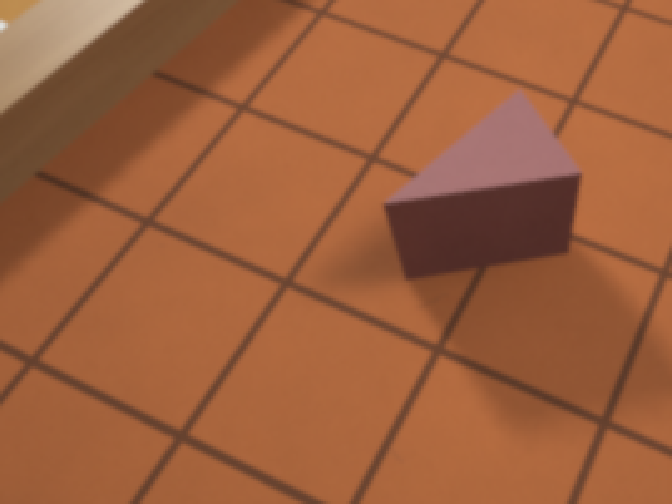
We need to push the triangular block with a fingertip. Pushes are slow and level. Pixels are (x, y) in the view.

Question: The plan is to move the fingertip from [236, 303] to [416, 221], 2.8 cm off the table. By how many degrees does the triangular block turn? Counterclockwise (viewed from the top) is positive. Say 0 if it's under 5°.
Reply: 0
